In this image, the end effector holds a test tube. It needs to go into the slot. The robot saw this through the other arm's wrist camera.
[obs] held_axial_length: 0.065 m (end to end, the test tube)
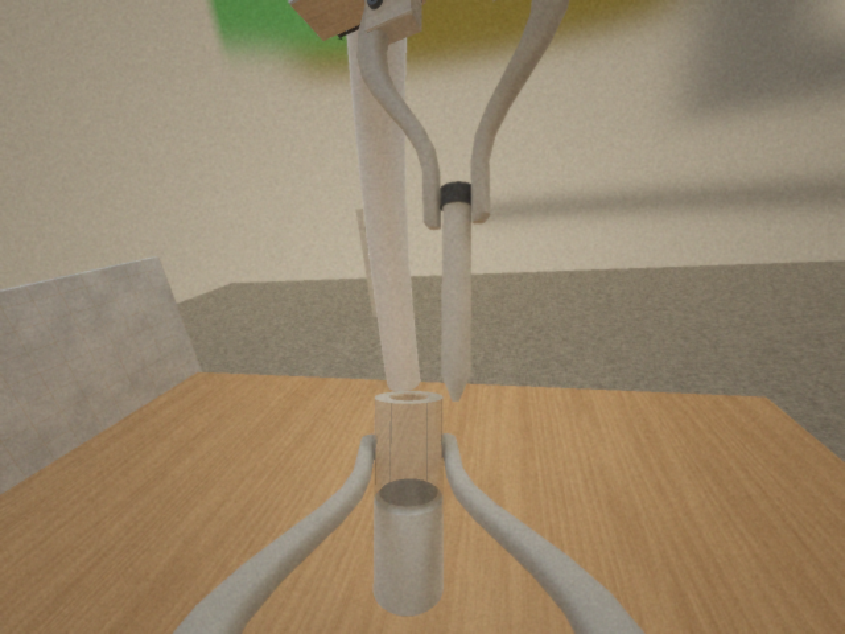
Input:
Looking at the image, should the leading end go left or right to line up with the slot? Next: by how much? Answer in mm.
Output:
14.5 mm left

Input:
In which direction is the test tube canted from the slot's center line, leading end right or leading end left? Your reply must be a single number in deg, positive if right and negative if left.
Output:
-0.8

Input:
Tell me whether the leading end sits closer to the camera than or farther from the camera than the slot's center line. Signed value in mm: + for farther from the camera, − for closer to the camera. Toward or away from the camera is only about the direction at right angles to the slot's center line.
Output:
-7.4

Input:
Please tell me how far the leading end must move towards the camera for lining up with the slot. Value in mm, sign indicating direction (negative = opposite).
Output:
-7.4
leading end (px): (455, 400)
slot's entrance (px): (409, 396)
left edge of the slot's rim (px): (390, 396)
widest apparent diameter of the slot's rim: 37 px
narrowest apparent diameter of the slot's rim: 7 px
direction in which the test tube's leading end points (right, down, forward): [-0.01, 1.00, -0.06]
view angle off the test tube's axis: 79.2 deg

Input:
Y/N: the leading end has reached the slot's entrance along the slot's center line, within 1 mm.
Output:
yes
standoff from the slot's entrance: 0.2 mm
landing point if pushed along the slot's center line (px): (455, 401)
